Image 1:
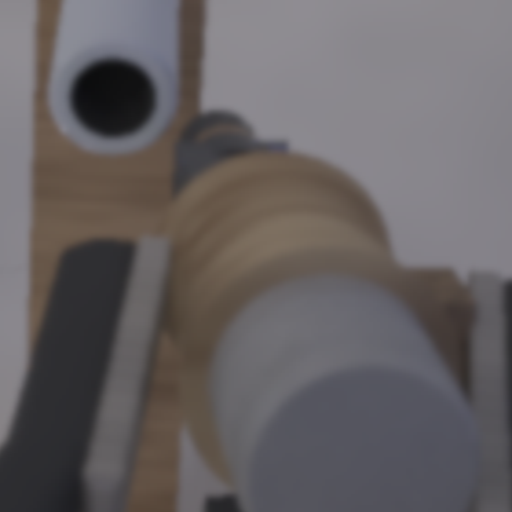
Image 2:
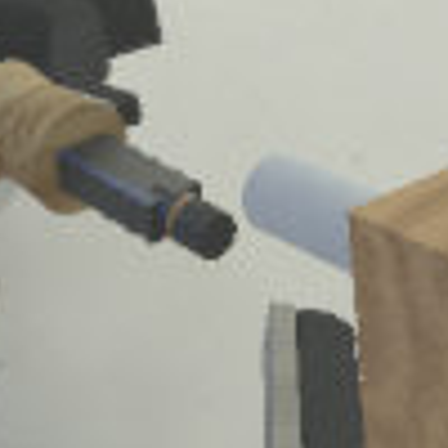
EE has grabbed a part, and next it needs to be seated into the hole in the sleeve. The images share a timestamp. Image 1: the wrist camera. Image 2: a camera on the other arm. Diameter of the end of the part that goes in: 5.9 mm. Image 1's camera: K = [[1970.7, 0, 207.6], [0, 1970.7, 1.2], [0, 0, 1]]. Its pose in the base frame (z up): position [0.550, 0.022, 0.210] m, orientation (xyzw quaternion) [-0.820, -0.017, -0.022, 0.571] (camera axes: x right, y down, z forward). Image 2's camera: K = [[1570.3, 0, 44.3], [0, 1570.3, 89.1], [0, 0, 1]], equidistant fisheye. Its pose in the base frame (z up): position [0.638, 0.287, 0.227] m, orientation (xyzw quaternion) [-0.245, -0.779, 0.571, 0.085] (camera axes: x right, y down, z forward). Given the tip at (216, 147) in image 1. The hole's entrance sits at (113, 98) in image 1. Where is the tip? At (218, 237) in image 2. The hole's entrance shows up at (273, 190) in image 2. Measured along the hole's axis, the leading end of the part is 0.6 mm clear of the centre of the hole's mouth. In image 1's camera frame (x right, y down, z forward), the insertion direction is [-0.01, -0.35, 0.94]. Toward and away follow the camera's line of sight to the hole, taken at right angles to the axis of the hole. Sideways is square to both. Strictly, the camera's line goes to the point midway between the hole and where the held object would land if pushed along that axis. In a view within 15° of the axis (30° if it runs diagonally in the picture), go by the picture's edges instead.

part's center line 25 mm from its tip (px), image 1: (270, 268)
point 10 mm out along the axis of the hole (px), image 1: (108, 156)
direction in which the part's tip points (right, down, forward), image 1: [-0.13, -0.22, 0.97]
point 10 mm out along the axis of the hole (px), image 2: (221, 167)
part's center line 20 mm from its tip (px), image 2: (106, 174)
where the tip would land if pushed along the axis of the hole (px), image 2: (221, 239)
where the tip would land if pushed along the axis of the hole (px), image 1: (216, 144)
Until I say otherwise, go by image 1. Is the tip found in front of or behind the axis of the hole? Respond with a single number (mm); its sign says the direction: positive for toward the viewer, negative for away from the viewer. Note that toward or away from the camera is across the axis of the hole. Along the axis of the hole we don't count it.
-3
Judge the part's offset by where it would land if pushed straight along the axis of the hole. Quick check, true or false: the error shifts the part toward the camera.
False
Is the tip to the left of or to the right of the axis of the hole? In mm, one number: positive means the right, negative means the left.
+8
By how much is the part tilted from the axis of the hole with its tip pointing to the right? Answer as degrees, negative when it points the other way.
-6
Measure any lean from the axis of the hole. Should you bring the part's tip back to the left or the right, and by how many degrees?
The right, 6°
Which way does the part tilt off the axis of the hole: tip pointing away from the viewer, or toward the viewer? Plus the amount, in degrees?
away, 8°
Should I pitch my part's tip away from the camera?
No.
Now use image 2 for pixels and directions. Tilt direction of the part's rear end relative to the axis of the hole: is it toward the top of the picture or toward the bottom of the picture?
up
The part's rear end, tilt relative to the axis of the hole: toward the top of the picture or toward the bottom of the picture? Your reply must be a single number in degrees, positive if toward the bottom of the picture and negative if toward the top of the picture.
-2
